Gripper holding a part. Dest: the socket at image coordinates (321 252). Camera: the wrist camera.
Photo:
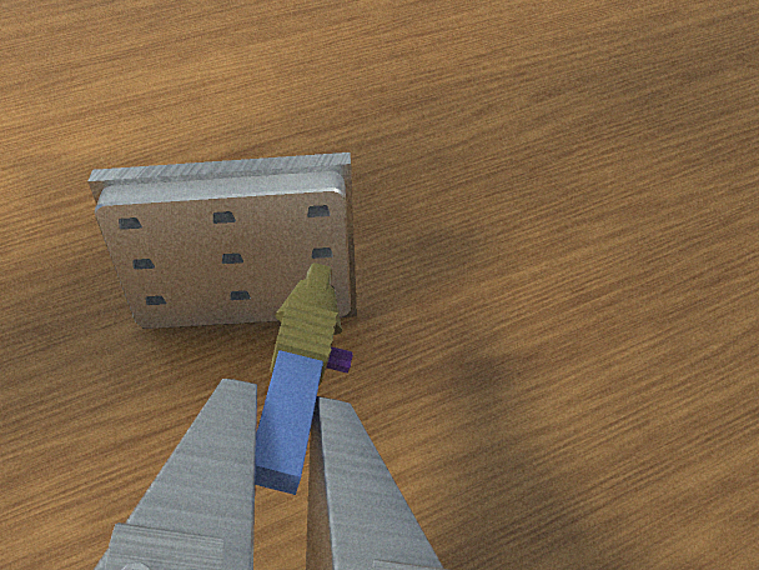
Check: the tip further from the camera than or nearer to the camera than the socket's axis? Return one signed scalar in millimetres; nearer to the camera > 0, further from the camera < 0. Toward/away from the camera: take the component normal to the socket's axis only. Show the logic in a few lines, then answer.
Tip at [320, 270], socket at [321, 252]
Gap along the axis ≈ 25.7 mm
Pushed straight in, it lands at [318, 211]
Its miss has a component of 41.4 px nearer to the camera
Scale that way ≈ 2.4 px/mm
Offset = 41.4 / 2.4 = 17.2 mm
Answer: 17.2

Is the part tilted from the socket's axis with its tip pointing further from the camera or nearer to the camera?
further

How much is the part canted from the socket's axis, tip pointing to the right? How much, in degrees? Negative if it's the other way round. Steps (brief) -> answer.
Tip at [320, 270]
50 mm back along its center line: [286, 416]
If it were straight, that would be at [326, 431]
The difference has a component of 38.6 px to the left
At about 4.65 px/mm, that's 38.6 / 4.65 = 8.3 mm
Its rear end leans asin(8.3 / 50) = 10° that way, so its tip points to the right
Answer: 10

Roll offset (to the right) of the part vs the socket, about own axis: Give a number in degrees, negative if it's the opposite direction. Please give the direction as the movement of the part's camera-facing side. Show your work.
Across its tip, its midline runs from [308, 267] to [332, 273]
Matched to the socket, that would run from [308, 269] to [332, 270]
So it's rolled about 14° to the right
Answer: 14

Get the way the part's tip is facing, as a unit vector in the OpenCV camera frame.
[0.16, -0.57, 0.81]

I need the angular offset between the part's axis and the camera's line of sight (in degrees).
40°

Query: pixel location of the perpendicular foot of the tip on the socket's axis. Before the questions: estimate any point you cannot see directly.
[324, 312]
